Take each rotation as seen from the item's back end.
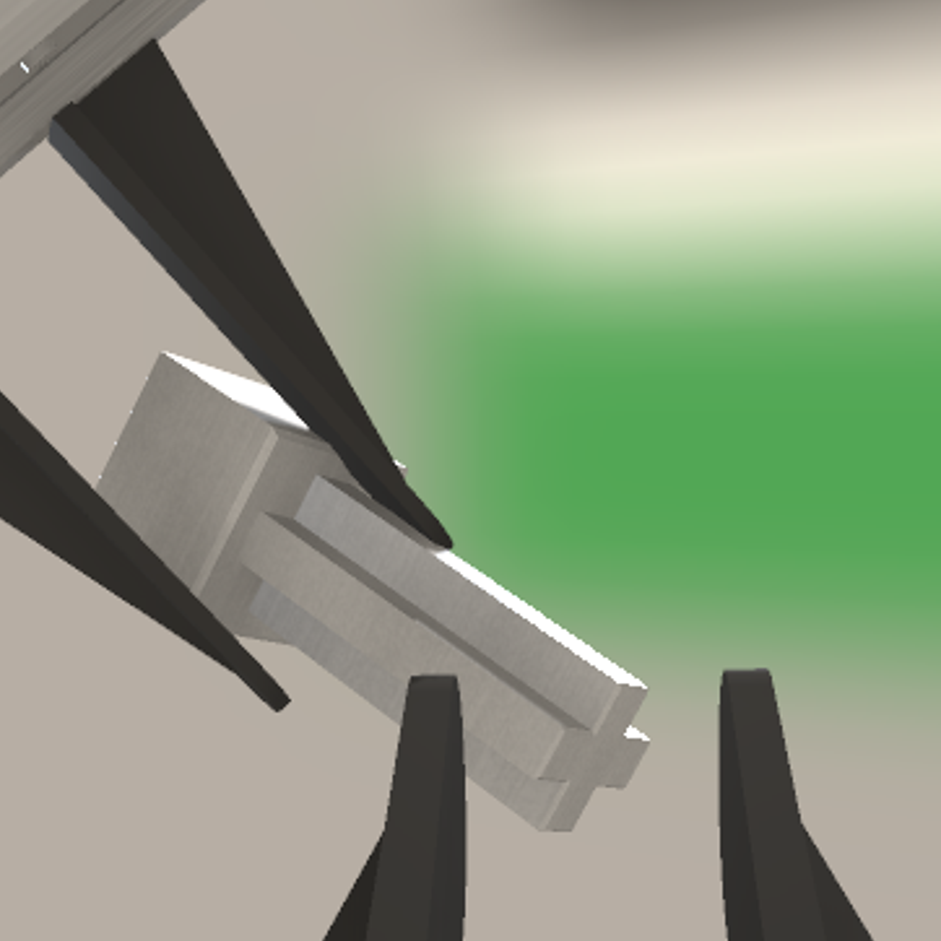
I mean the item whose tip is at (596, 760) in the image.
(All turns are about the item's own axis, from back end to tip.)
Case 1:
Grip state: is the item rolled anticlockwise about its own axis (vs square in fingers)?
No
